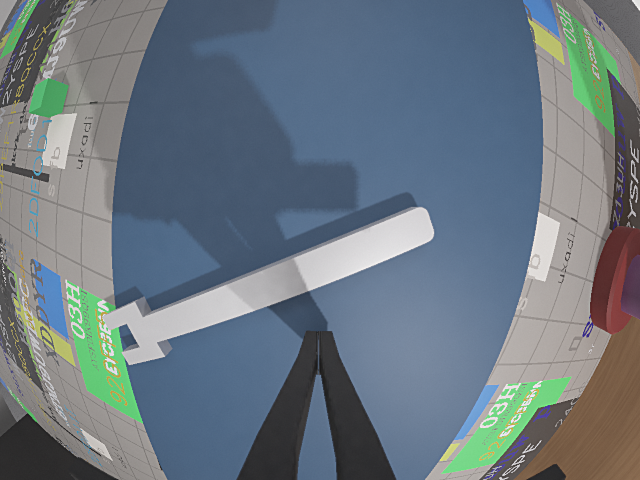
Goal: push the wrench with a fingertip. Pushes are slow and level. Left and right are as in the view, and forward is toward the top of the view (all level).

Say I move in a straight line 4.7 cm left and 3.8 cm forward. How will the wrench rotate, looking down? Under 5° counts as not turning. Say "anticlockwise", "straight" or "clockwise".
anticlockwise

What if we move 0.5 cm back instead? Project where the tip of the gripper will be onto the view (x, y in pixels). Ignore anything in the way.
(318, 350)

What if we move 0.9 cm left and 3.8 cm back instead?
(301, 399)

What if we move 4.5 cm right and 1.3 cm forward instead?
(416, 312)

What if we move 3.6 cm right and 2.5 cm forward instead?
(401, 288)
